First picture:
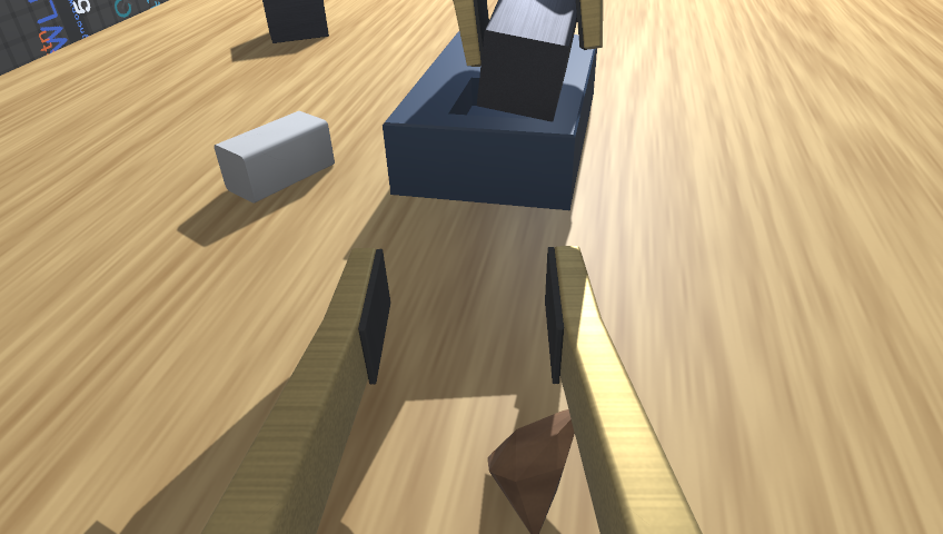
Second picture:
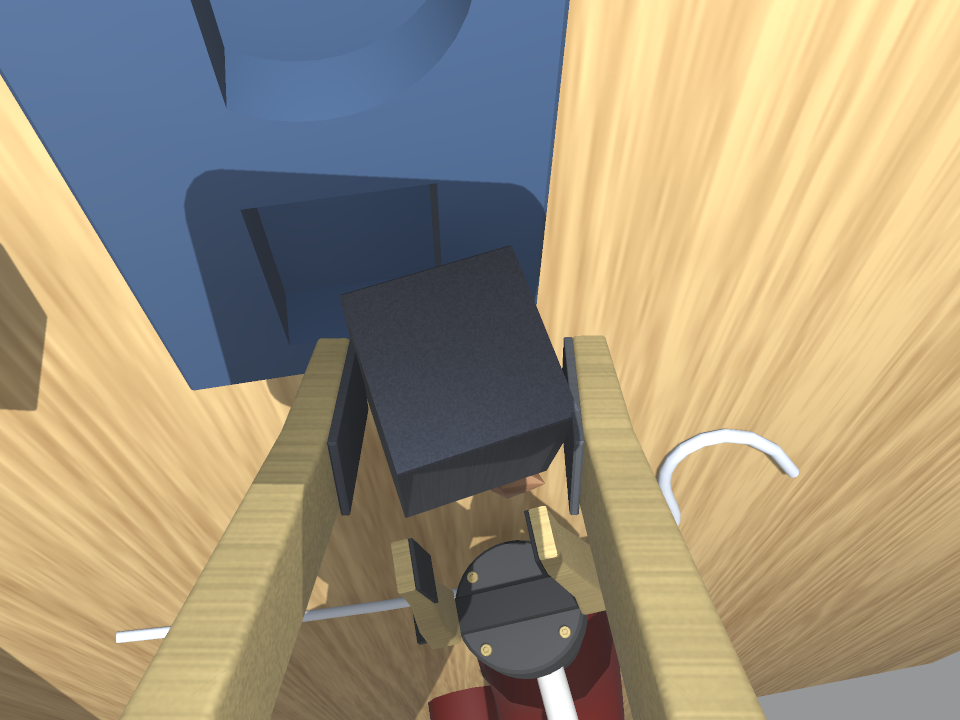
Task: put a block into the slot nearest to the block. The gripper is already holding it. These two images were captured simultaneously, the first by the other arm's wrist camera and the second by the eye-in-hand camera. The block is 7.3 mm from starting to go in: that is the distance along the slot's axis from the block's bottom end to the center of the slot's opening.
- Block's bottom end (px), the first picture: (523, 86)
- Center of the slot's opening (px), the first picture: (497, 96)
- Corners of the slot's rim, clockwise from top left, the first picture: (471, 77), (542, 81), (527, 118), (448, 113)
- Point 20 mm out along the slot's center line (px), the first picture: (497, 48)
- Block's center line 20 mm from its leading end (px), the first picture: (531, 40)
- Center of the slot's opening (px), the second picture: (355, 273)
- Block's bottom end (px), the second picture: (427, 315)
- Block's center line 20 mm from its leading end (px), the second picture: (462, 413)
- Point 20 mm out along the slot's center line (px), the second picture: (367, 366)
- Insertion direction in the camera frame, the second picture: [-0.17, -0.85, 0.50]
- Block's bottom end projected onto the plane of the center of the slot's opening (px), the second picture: (421, 284)
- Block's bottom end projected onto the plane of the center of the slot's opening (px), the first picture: (523, 104)

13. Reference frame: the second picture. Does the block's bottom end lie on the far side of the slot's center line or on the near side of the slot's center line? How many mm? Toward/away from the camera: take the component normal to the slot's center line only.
6 mm to the far side

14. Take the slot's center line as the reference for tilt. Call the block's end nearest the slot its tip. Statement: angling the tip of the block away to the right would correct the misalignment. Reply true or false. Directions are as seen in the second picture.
true

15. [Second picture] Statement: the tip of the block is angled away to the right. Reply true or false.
false

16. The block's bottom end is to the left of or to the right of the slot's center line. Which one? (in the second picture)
Right

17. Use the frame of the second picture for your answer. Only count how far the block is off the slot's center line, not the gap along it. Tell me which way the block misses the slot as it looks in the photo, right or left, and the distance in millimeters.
Right, 12 millimeters

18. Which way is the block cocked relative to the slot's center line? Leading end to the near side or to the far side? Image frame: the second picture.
Near side

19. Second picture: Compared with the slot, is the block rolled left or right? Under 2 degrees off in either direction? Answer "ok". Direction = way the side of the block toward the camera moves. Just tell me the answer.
ok
